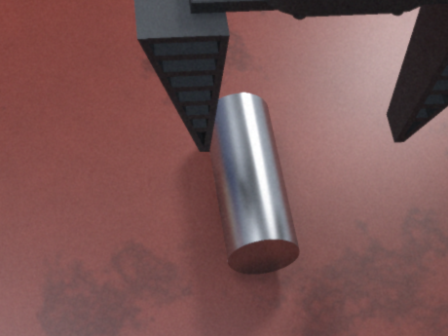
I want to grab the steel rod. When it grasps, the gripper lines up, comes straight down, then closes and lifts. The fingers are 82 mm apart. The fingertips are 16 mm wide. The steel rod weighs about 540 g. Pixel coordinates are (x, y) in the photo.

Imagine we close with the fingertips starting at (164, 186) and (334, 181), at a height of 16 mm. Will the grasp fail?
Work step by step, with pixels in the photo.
Way in: clear.
The fingers overlap it by 17 mm from their tips.
Width at the pads: 32 mm
Once gripped, the pads press on it head-on.
Weight: about 540 g
Center of mass: (249, 181), 1 mm horizontally from the middle of where it's gripped
The pads can hold that.
Answer: No
